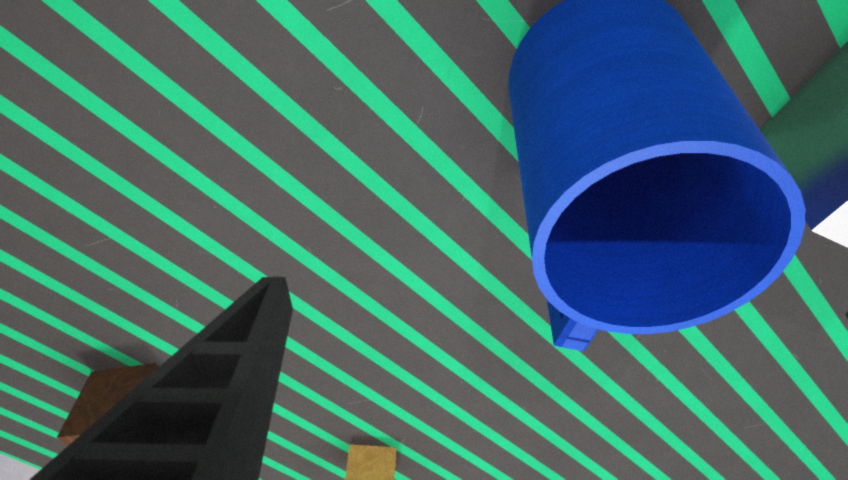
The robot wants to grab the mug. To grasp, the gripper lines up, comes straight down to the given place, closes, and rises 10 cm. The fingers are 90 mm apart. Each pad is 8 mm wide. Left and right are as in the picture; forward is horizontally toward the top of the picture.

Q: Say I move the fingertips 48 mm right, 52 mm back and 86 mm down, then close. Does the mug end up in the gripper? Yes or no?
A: Yes

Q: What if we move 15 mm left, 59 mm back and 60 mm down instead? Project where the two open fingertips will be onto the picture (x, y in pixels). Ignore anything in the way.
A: [308, 278] and [611, 281]

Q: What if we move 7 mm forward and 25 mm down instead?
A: [309, 169] and [808, 170]

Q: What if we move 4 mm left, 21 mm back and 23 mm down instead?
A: [307, 278] and [736, 282]

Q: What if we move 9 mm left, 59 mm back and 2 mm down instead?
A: [291, 459] and [688, 468]

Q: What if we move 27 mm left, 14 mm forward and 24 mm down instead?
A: [153, 134] and [666, 134]
